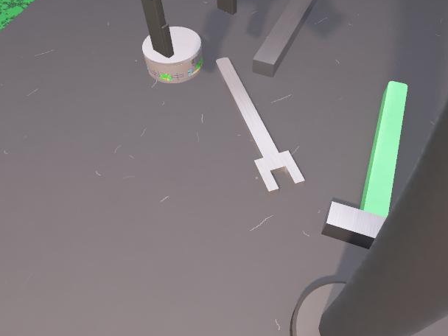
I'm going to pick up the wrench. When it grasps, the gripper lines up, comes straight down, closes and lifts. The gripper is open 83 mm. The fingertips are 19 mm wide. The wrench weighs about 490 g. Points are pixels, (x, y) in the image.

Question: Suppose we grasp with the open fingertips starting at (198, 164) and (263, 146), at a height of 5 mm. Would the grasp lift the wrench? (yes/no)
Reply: no
